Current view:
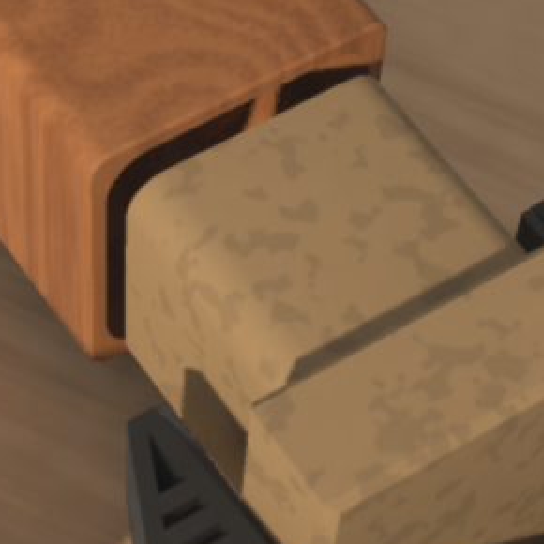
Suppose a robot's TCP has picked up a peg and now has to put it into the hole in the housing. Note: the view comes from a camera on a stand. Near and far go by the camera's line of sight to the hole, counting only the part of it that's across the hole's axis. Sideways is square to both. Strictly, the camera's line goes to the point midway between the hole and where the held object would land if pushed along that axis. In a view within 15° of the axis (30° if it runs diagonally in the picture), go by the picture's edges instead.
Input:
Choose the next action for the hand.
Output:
It's lined up and straight, so slide it straight in.
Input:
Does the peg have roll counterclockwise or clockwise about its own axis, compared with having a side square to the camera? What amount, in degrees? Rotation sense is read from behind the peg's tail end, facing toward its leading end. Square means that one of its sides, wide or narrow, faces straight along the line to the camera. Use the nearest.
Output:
clockwise, 25°
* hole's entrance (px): (235, 201)
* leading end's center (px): (249, 218)
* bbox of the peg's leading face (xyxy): [125, 62, 383, 363]
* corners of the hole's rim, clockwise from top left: (105, 170), (373, 39), (346, 228), (106, 352)
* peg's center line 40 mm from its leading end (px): (483, 508)
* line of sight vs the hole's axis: 61°
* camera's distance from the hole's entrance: 24.0 cm
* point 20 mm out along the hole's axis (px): (347, 340)
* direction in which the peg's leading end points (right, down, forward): [-0.55, -0.74, 0.39]
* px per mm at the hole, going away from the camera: 4.8
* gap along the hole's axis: 2.7 mm
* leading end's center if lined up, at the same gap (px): (249, 219)
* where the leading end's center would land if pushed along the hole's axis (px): (235, 200)
